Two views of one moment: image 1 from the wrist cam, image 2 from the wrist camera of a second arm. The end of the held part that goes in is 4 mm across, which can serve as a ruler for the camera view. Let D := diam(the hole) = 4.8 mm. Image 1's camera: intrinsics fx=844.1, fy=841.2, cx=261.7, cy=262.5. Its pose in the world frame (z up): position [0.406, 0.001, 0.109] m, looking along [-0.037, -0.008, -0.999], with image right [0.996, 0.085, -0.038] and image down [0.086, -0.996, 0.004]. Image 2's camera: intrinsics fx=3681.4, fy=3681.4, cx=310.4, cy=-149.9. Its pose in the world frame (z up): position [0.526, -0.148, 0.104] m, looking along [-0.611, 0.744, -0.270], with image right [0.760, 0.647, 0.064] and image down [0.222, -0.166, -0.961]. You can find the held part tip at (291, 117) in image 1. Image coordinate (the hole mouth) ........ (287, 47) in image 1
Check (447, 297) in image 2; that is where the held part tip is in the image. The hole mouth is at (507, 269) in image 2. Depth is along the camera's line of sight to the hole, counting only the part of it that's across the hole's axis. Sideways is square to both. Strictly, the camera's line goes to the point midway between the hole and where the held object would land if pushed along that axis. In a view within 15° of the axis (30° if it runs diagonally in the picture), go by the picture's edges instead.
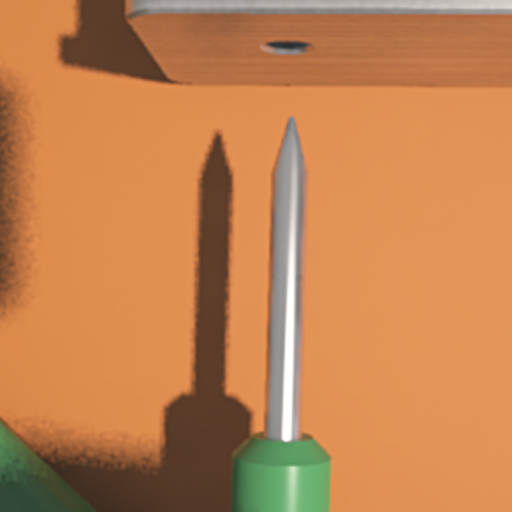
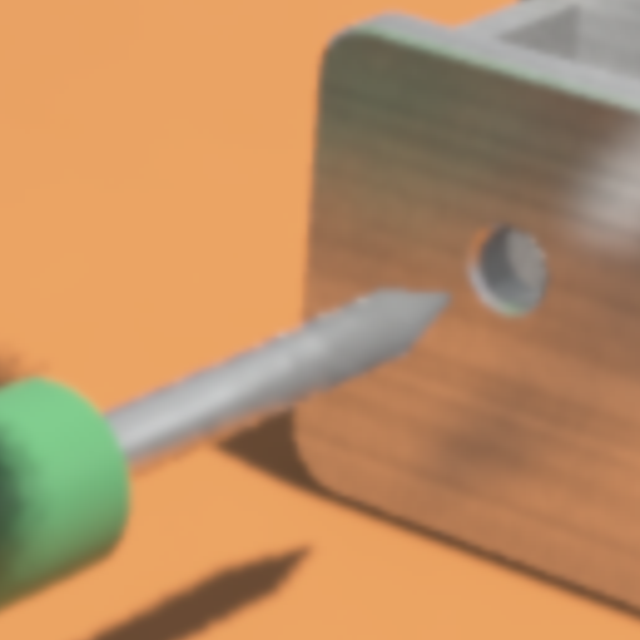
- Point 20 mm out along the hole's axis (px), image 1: (285, 236)
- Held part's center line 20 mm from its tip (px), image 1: (286, 306)
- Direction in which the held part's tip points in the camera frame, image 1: [0.03, -1.00, 0.01]
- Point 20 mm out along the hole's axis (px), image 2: (314, 364)
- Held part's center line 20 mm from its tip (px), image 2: (239, 391)
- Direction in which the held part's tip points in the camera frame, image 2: [0.60, -0.16, 0.78]
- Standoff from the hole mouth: 7.4 mm
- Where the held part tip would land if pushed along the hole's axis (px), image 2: (515, 263)
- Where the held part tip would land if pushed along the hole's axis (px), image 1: (292, 46)
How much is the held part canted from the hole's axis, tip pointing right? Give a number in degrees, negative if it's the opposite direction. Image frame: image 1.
1
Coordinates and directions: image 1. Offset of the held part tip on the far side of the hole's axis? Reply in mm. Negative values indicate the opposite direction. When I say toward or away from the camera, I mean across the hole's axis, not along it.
-0.5
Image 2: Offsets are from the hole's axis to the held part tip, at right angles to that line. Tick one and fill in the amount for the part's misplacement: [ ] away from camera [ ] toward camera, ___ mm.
Toward camera, 0.7 mm
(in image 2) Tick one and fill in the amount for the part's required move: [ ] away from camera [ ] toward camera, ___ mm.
Away from camera, 0.7 mm
